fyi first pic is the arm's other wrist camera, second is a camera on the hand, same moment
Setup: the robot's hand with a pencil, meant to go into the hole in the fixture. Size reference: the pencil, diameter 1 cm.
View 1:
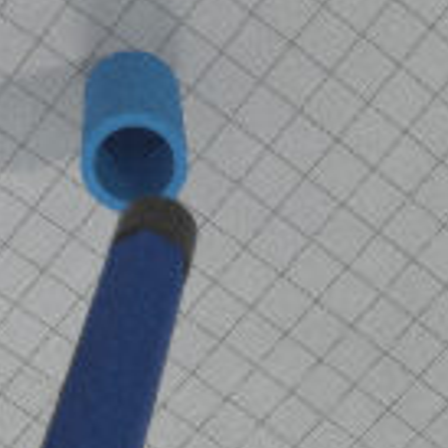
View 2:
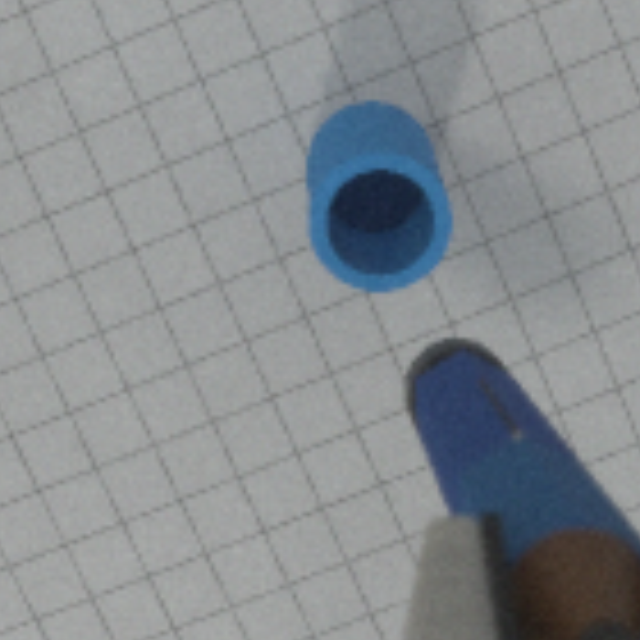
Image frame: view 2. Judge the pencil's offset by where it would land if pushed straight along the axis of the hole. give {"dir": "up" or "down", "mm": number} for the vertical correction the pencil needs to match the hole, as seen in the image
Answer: {"dir": "up", "mm": 6}
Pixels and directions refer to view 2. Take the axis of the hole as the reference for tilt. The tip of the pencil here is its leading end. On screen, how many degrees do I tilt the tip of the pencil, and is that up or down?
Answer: 10°, up
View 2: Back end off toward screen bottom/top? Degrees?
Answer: Toward screen top, 10°
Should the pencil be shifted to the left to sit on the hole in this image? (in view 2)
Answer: Yes
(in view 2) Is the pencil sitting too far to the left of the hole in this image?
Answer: No
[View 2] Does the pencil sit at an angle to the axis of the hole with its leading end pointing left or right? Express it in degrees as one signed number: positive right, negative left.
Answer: 0
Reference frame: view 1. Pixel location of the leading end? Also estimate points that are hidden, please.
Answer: [158, 227]
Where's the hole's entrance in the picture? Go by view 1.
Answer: [134, 164]
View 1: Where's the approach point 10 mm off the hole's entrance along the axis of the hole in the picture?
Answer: [135, 189]
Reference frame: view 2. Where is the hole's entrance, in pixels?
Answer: [380, 222]
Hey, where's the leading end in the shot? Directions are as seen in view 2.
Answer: [455, 388]
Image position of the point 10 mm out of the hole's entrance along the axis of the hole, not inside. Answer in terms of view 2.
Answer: [383, 244]
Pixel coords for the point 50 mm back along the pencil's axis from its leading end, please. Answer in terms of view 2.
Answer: [511, 484]
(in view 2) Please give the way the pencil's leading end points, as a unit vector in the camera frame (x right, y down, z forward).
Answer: [-0.01, 0.00, 1.00]
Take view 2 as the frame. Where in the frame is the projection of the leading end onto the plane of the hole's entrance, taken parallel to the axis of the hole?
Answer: [429, 275]
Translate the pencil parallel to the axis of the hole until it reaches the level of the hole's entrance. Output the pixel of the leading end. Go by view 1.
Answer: [151, 114]
